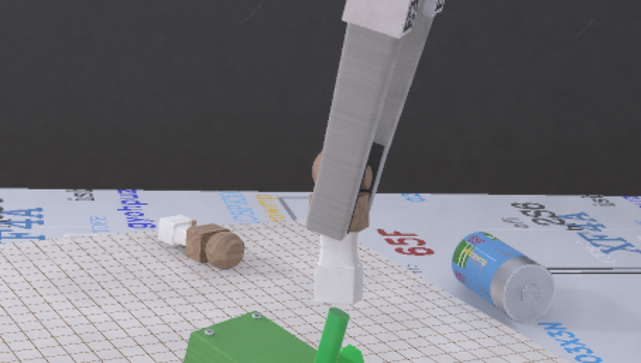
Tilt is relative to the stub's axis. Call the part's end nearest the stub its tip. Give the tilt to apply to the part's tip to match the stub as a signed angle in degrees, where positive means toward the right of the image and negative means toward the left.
-15.0°

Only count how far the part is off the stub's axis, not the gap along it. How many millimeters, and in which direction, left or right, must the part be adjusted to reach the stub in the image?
2 mm, right

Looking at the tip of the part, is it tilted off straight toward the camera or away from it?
Toward

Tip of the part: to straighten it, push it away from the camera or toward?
Away
